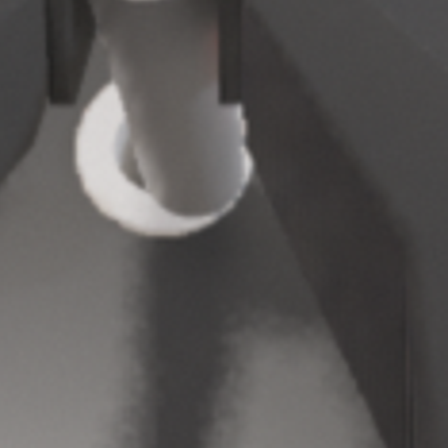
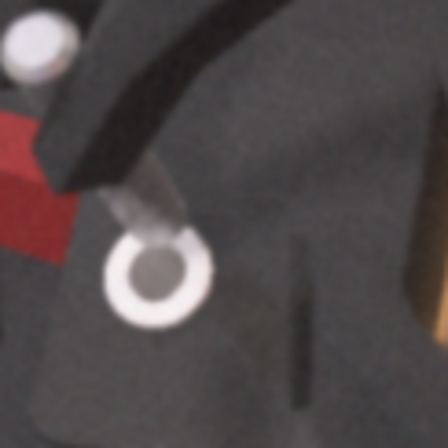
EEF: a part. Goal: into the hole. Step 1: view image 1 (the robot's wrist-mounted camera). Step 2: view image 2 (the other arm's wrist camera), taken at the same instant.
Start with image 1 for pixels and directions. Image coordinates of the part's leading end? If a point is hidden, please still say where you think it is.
[194, 171]

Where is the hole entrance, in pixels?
[164, 145]

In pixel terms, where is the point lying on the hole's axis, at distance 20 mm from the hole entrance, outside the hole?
[150, 76]

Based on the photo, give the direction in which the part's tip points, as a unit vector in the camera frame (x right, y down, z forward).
[0.00, 0.36, 0.93]

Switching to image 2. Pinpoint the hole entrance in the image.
[156, 272]

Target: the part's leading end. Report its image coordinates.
[159, 221]

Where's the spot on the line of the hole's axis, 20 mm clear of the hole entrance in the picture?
[119, 238]

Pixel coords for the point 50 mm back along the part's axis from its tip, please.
[74, 98]

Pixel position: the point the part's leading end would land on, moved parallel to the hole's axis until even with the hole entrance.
[174, 237]

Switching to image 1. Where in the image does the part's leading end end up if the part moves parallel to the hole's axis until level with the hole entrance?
[198, 198]

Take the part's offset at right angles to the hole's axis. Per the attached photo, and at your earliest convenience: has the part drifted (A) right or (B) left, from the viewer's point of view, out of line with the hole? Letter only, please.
A

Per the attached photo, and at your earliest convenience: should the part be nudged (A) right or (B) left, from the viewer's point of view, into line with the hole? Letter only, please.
B

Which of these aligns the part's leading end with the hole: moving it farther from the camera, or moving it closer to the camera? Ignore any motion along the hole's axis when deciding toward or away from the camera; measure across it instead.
farther

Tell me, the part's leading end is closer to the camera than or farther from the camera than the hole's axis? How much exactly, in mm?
closer, 7 mm

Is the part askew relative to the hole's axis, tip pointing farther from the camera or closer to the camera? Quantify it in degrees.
farther, 4°

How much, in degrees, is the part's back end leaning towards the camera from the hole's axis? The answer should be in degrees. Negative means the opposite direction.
4
